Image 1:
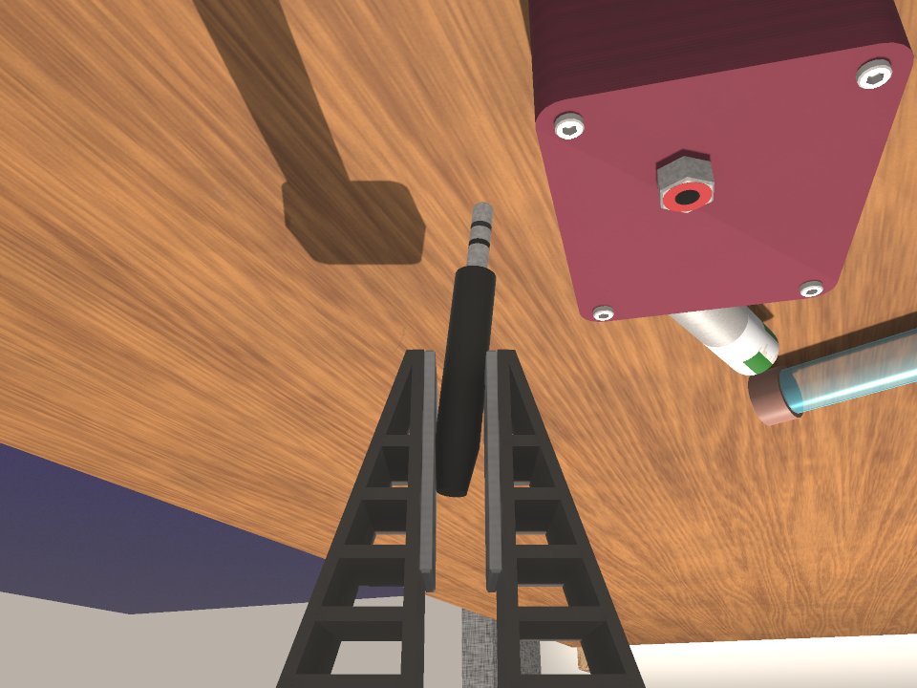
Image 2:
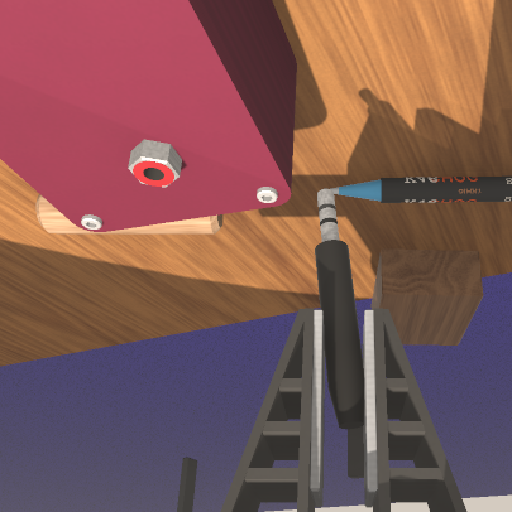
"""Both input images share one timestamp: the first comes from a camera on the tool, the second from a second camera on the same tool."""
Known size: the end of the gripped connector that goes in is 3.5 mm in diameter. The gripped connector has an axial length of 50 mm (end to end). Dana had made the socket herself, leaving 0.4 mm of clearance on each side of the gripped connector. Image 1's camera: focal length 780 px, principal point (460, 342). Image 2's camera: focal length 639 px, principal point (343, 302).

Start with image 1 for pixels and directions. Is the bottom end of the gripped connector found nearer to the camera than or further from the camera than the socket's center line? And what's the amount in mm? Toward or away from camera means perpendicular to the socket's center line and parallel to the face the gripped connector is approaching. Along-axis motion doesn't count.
nearer, 8.7 mm
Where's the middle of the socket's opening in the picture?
(687, 197)
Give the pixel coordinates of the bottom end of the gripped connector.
(483, 206)
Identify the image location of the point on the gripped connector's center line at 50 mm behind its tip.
(451, 492)
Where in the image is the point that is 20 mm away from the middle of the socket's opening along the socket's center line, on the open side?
(703, 296)
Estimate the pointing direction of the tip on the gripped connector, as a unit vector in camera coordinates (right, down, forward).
[0.10, -0.89, 0.44]
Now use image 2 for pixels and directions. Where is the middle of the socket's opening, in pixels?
(153, 174)
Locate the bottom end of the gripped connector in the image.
(325, 192)
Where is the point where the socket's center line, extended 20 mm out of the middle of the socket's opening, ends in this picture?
(140, 256)
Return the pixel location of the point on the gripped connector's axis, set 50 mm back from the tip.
(351, 425)
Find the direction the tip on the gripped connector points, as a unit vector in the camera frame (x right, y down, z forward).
[-0.10, -0.89, 0.45]
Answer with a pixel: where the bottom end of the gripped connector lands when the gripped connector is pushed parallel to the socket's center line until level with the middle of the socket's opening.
(325, 179)
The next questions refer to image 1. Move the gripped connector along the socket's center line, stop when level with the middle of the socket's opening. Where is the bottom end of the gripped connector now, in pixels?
(483, 190)
